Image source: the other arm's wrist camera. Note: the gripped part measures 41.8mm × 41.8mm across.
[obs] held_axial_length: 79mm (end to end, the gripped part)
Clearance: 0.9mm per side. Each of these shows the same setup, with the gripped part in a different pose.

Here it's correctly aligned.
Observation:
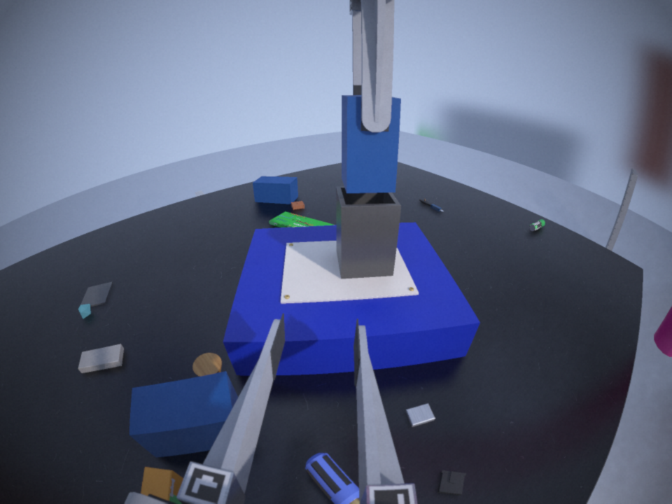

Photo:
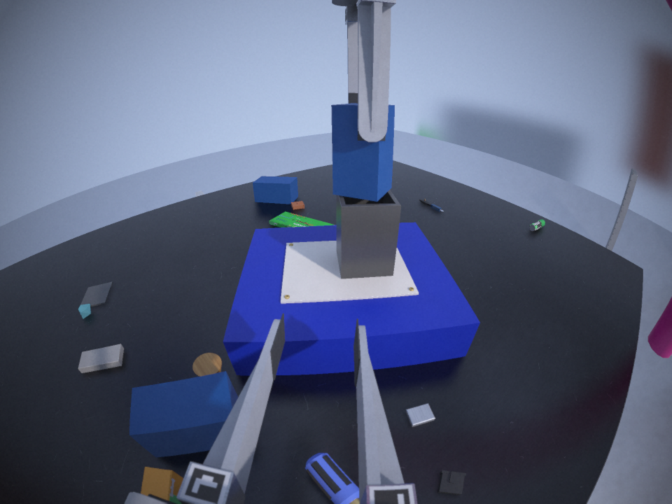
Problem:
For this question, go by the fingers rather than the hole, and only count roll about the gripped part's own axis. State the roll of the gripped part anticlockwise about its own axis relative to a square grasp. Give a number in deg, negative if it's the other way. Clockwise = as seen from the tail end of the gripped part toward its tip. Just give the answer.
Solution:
-32

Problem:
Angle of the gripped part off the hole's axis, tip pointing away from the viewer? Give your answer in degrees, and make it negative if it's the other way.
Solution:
-1

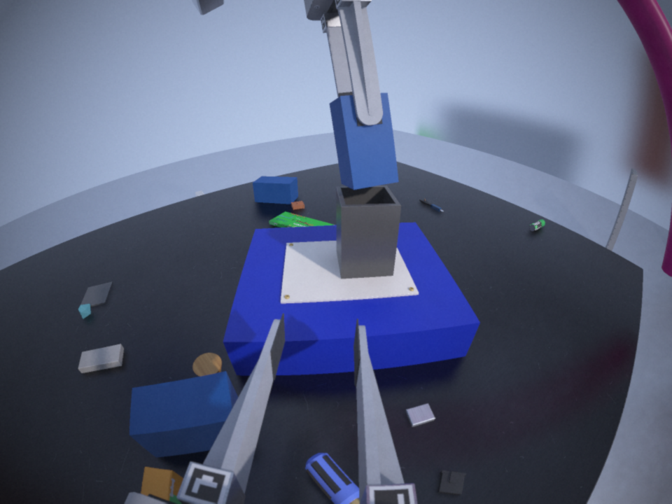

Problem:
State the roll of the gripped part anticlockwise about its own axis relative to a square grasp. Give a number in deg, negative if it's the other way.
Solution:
0

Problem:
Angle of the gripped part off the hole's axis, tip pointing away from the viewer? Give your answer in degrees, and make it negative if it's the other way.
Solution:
-9

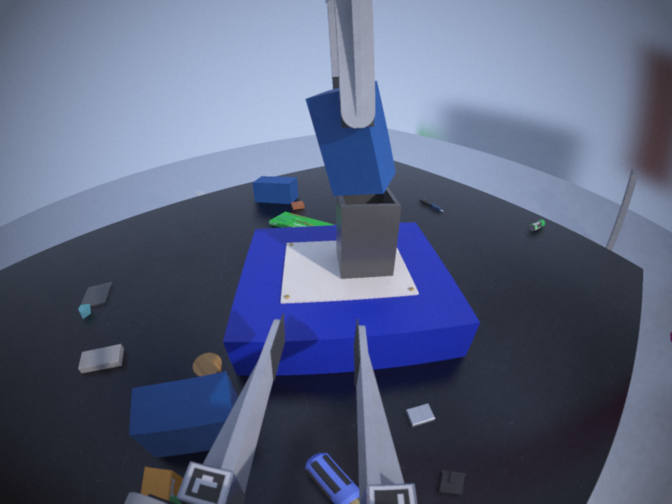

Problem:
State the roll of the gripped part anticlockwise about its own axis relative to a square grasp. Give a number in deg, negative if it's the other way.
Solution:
-29

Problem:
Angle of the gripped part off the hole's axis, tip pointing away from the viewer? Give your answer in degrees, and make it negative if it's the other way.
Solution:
+4

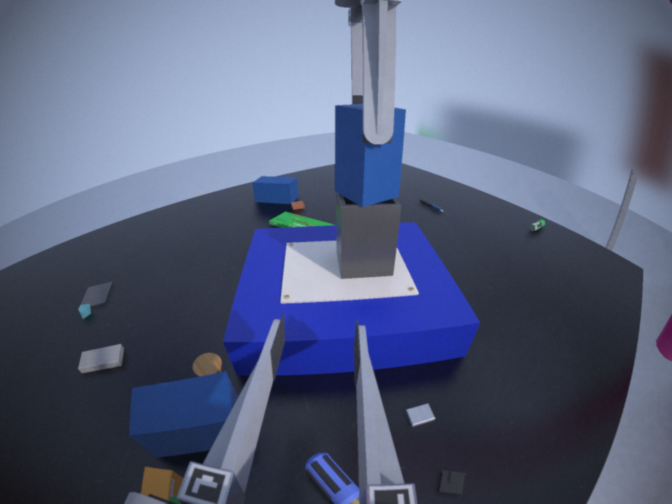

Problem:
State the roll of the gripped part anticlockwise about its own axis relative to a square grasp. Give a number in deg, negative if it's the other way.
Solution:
+29

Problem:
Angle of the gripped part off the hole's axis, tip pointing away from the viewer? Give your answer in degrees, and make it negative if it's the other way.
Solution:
+2

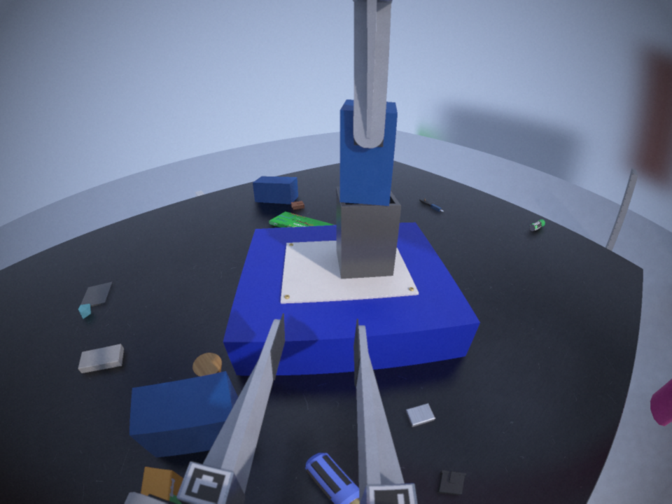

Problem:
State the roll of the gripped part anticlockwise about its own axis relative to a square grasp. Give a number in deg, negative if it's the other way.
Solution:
0

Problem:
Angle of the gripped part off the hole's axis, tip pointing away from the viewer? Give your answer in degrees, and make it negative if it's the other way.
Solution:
+9
